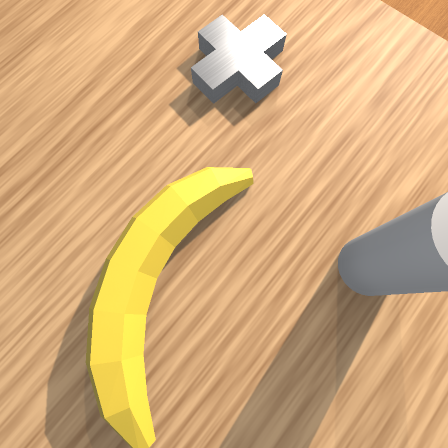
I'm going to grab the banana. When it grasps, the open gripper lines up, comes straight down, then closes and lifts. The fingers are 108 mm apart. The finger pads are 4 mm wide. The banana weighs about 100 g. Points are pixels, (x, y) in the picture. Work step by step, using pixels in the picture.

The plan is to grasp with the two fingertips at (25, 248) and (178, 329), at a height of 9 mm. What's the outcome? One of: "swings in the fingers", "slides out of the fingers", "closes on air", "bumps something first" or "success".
Way in: clear.
The fingers overlap it by 20 mm from their tips.
Width at the pads: 33 mm
Once gripped, the pads press on it head-on.
Weight: about 100 g
Center of mass: (148, 275), 21 mm horizontally from the middle of where it's gripped
The pads can hold that.
Answer: success
